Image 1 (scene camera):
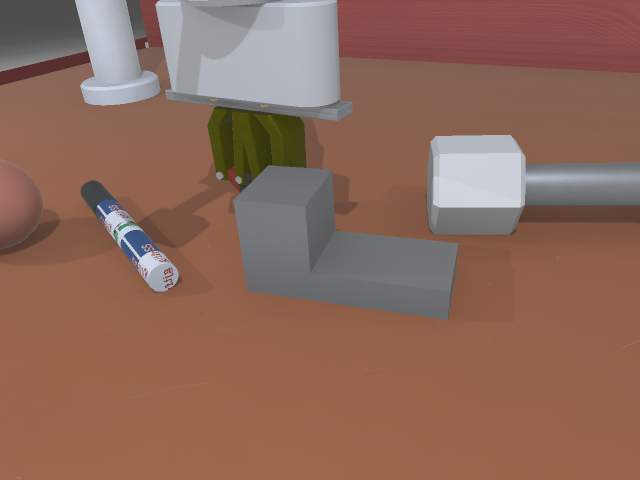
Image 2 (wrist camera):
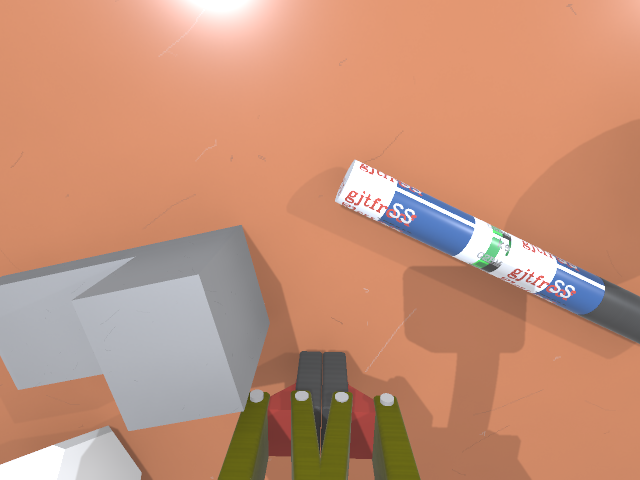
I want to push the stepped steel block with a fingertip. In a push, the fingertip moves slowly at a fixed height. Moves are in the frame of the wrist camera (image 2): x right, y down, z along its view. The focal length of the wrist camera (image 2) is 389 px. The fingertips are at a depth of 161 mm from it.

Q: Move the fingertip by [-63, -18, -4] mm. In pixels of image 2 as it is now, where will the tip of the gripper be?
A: [166, 333]

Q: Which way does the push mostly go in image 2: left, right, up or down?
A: left

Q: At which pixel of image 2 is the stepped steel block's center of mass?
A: [149, 315]

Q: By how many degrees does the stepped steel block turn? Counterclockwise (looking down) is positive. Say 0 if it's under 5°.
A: -14
